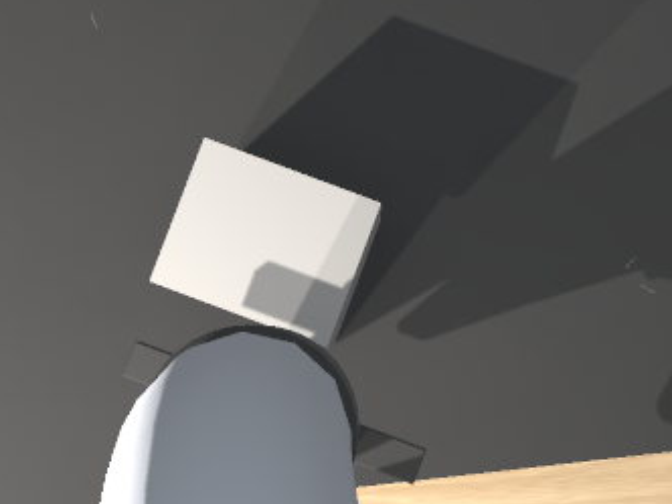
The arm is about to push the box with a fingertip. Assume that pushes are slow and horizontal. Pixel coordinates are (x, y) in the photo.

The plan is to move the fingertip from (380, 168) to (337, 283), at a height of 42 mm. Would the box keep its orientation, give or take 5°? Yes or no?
No
